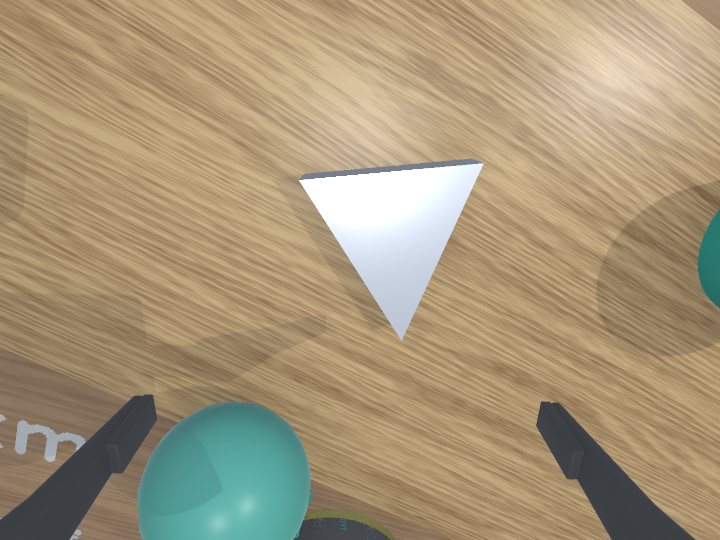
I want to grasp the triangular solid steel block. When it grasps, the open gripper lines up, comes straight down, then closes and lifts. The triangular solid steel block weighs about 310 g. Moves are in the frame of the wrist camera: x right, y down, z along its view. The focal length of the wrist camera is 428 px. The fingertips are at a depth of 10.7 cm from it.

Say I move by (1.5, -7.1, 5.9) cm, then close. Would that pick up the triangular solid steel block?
Yes.

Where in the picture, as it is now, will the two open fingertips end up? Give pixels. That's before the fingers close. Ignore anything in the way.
(268, 173) and (513, 180)

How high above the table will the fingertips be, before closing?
0.7 cm

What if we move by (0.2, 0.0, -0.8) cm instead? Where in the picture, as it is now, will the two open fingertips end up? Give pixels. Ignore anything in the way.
(150, 416) and (561, 423)

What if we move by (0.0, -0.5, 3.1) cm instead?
(202, 358) and (497, 364)

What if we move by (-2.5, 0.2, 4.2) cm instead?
(141, 374) and (415, 379)

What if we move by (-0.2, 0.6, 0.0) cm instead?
(147, 431) and (529, 436)

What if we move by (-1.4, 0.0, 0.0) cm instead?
(99, 406) and (481, 412)

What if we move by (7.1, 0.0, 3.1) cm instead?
(423, 375) and (715, 380)
